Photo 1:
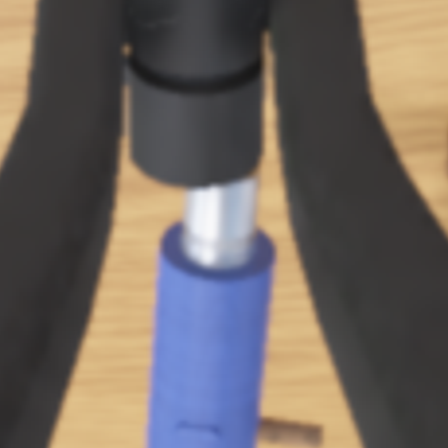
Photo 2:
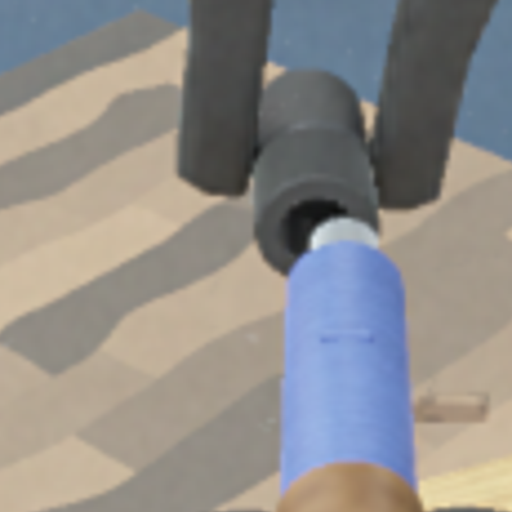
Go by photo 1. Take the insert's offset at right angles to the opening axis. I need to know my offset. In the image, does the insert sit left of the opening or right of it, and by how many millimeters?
Right of it, 2 mm
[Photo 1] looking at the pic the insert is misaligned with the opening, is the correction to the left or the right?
to the left
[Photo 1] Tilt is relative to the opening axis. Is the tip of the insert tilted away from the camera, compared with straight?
Yes
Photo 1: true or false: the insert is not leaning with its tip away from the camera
false
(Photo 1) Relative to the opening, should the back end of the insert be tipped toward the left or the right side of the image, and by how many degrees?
Toward the right side, 3 degrees
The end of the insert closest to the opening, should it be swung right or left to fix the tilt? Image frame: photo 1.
It should be swung left.
